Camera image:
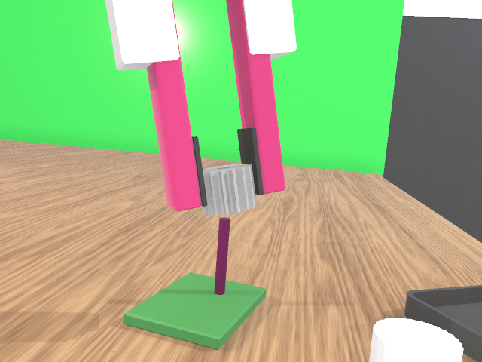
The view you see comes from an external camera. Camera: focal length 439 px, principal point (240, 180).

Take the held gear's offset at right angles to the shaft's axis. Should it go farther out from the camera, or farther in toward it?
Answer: Farther out from the camera, 24.2 mm.

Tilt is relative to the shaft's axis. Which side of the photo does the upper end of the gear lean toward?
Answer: The left.

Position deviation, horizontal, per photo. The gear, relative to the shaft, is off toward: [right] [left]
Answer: Right

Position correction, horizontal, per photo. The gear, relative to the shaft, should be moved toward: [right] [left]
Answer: Left
